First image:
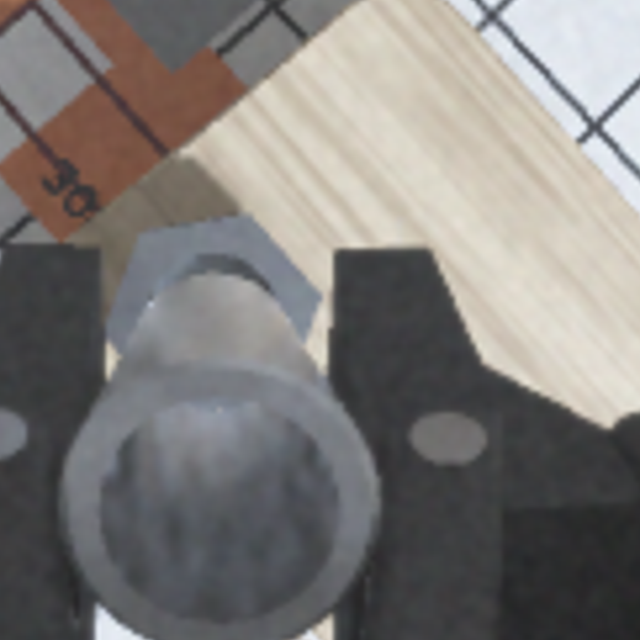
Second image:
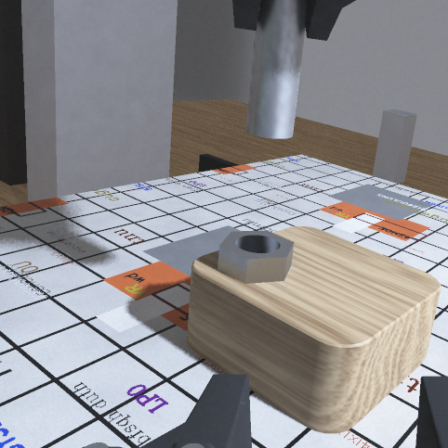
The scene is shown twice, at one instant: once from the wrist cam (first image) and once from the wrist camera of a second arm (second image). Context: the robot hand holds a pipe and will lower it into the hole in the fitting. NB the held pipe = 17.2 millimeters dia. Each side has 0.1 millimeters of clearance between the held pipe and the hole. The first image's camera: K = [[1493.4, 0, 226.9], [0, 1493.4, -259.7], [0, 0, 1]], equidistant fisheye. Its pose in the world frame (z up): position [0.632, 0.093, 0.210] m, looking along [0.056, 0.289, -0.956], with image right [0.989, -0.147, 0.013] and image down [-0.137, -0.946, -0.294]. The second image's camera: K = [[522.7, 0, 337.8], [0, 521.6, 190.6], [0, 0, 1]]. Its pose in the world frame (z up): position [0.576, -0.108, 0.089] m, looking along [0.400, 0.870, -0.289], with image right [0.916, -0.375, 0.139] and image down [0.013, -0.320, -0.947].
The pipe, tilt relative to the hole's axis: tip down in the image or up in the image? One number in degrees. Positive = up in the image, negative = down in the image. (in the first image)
0.0
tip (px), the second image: (269, 133)
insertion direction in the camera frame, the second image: [-0.14, 0.95, 0.29]
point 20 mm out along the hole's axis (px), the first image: (213, 330)
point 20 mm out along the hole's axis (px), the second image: (263, 195)

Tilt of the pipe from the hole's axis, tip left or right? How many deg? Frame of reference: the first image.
0.0 deg
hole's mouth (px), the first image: (212, 316)
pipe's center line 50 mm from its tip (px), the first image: (216, 427)
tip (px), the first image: (213, 352)
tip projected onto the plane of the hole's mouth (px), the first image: (212, 316)
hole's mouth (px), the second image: (258, 243)
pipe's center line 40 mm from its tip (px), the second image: (281, 19)
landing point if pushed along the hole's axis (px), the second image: (257, 243)

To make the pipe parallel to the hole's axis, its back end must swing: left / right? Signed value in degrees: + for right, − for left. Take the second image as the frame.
0.0
